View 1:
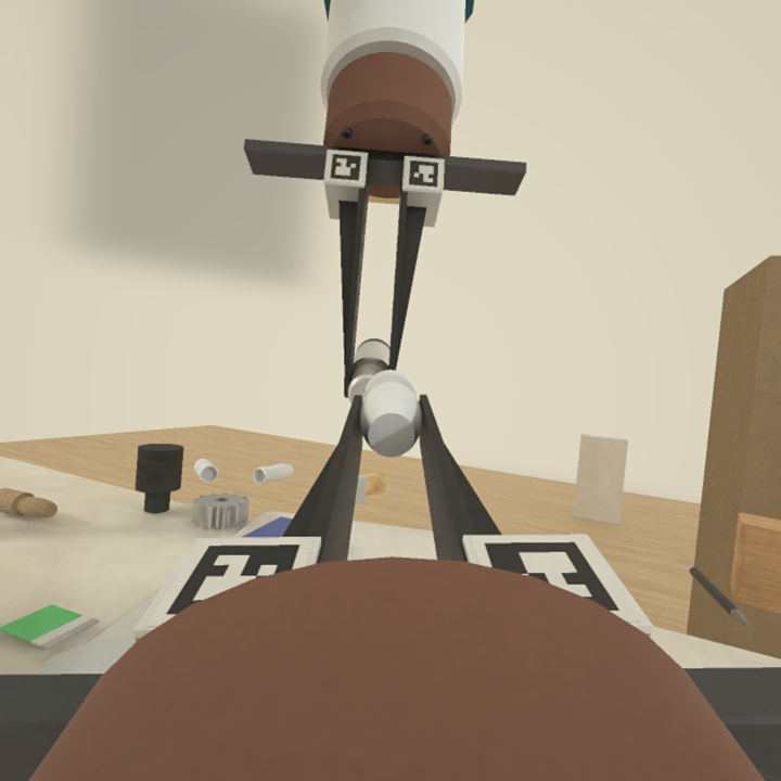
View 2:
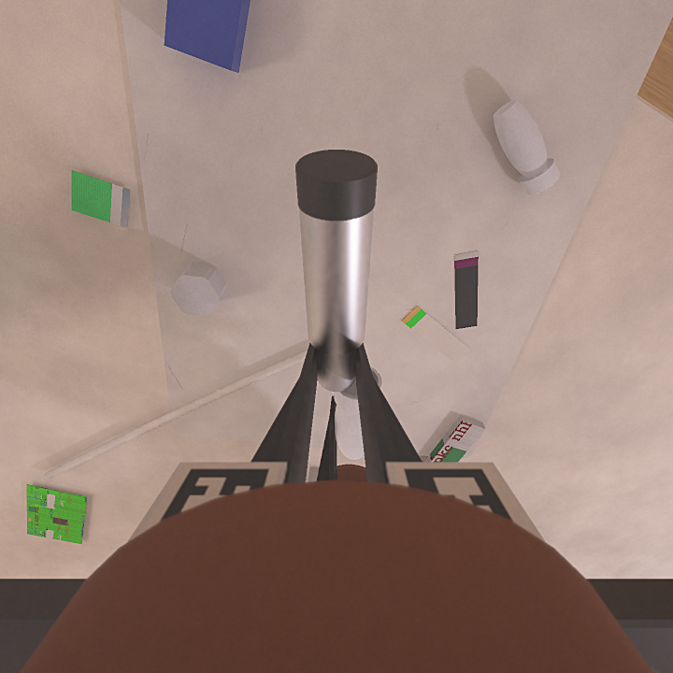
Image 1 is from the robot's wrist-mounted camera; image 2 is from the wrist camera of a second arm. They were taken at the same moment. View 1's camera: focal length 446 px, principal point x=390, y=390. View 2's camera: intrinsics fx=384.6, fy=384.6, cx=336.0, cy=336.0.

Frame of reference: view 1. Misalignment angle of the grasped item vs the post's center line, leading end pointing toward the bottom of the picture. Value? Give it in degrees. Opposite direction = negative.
2.1
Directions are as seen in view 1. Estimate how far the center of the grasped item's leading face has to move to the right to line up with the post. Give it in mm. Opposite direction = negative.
-8.5
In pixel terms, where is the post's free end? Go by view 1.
x=367, y=394
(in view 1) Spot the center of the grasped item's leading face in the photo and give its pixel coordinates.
x=390, y=395
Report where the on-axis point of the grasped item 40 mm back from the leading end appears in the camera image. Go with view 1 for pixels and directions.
x=391, y=426
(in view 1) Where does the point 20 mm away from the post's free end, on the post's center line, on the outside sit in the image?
x=364, y=409
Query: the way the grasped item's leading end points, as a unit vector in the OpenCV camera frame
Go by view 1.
[-0.01, -0.21, 0.98]
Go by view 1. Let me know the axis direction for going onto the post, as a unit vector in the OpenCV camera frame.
[0.00, -0.25, 0.97]
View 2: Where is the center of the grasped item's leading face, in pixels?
x=357, y=380
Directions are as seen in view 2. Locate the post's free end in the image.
x=336, y=378
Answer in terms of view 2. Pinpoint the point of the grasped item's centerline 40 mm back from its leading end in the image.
x=354, y=437
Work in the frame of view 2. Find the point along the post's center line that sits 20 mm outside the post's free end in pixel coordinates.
x=336, y=408
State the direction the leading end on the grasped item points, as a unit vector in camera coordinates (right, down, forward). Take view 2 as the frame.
[0.00, -0.74, -0.67]
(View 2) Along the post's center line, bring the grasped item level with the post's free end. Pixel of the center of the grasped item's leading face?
x=358, y=379
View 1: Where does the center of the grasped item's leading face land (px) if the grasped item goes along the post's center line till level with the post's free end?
x=390, y=394
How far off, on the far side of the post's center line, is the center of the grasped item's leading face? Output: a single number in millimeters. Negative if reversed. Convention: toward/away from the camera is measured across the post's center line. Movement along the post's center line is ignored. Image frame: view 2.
-0.2
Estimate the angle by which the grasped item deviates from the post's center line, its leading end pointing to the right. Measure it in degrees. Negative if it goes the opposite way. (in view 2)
-0.1
